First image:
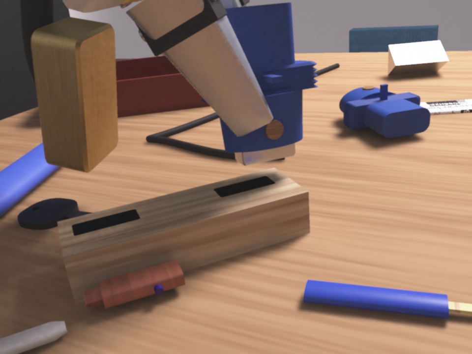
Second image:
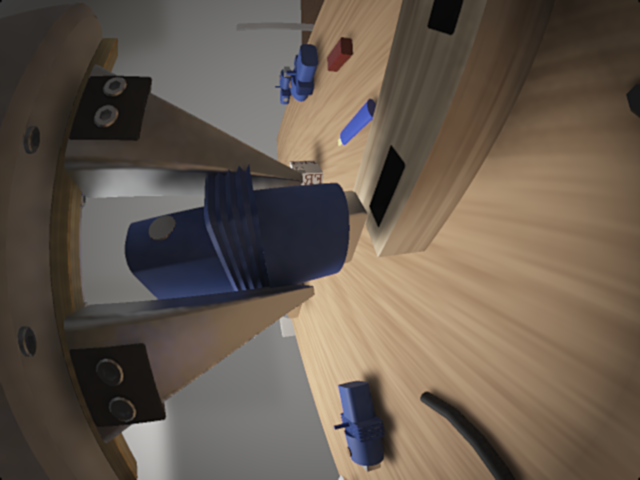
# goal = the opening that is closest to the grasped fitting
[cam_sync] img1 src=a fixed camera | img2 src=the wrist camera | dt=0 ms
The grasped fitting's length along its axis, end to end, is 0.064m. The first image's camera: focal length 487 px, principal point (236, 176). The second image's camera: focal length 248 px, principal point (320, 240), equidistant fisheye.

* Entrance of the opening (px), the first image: (244, 186)
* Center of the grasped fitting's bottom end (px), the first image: (265, 158)
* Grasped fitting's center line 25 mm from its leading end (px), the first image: (260, 102)
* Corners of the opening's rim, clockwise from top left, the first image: (212, 189), (266, 175), (276, 183), (221, 197)
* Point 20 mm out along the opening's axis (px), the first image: (240, 143)
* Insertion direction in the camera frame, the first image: [0.09, 0.91, 0.39]
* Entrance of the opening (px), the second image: (384, 188)
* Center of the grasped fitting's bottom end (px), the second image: (353, 229)
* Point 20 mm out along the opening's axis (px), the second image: (320, 190)
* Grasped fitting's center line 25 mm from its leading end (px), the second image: (275, 243)
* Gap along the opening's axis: 9 mm
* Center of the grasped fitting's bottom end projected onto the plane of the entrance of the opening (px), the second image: (377, 227)
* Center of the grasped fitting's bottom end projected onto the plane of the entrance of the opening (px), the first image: (267, 176)
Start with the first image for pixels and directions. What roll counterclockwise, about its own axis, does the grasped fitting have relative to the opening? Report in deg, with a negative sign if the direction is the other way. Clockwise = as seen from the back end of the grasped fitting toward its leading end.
-1
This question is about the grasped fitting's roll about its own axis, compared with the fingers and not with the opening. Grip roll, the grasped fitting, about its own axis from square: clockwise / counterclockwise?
Counterclockwise
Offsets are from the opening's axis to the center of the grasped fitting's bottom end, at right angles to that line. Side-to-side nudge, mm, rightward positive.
-10 mm
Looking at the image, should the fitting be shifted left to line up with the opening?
Yes
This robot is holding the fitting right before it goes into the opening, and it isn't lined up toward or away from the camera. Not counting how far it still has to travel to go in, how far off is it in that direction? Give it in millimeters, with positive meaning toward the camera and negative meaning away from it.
-9 mm
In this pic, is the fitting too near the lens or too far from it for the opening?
Too far
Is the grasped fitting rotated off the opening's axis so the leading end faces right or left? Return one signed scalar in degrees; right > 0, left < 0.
1
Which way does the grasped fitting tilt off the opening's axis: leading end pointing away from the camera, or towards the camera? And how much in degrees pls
6° towards
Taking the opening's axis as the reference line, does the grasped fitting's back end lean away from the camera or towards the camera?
Away
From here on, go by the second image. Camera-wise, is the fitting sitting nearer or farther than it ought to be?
farther
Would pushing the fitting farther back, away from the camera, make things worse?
Yes
